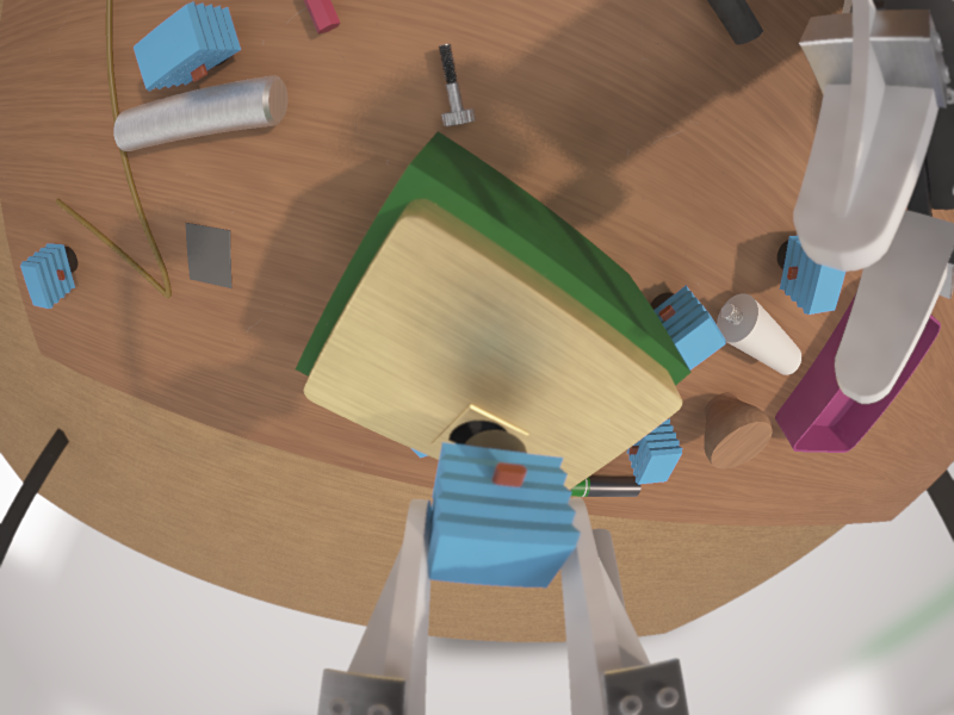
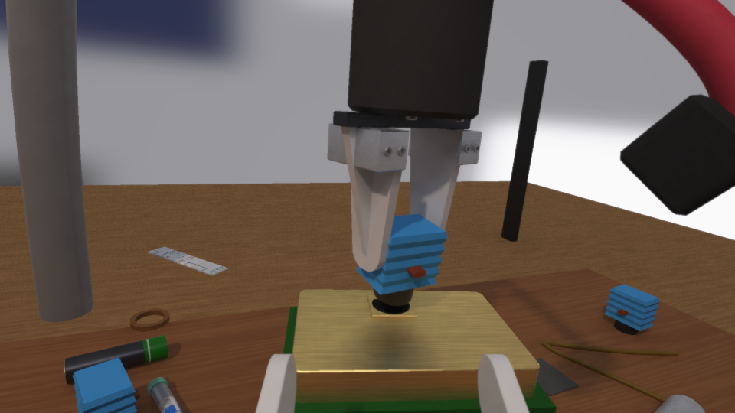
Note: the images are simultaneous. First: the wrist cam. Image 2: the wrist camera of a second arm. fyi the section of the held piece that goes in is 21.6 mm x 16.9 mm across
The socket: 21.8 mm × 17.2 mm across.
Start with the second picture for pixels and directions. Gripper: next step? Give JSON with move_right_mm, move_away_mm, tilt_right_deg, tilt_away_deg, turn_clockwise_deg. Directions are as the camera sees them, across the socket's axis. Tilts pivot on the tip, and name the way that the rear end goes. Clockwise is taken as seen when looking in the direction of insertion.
{"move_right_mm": -0.3, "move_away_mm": 6.6, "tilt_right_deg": -5, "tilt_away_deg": 5, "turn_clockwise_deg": 25}
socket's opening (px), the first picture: (479, 440)
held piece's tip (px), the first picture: (493, 453)
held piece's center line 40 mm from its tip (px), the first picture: (499, 558)
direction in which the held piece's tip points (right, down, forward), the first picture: [0.00, -0.51, 0.86]
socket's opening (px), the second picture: (390, 304)
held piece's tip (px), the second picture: (392, 294)
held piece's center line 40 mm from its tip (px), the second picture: (406, 228)
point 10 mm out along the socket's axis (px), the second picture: (392, 288)
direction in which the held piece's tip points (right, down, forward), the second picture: [-0.16, 0.93, 0.35]
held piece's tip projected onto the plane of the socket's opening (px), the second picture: (390, 310)
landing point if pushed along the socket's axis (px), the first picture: (493, 432)
